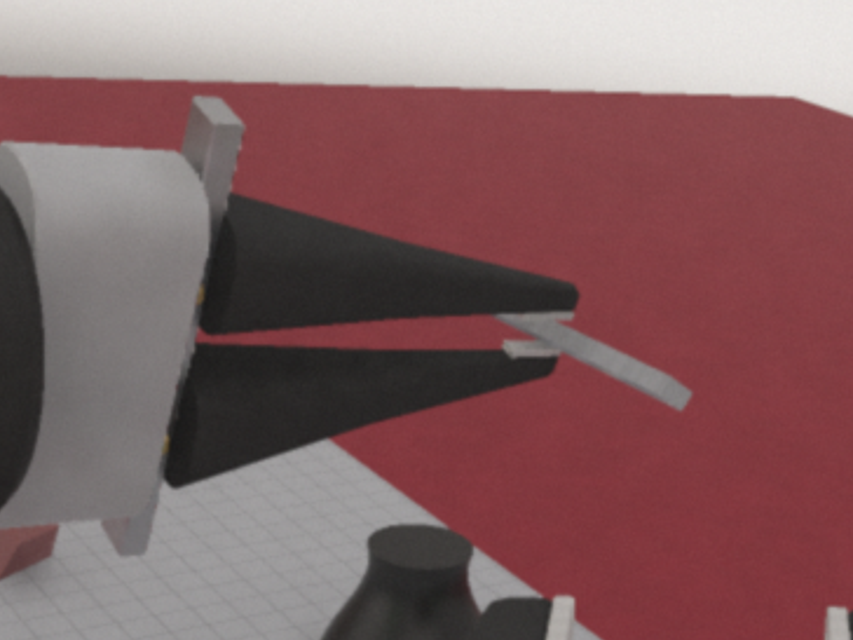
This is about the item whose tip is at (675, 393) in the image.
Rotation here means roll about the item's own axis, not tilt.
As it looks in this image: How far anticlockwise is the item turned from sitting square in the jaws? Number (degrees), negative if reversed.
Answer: -30

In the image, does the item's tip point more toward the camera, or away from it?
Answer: Toward

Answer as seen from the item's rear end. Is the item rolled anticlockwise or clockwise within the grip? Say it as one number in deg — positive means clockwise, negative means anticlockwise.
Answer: -30
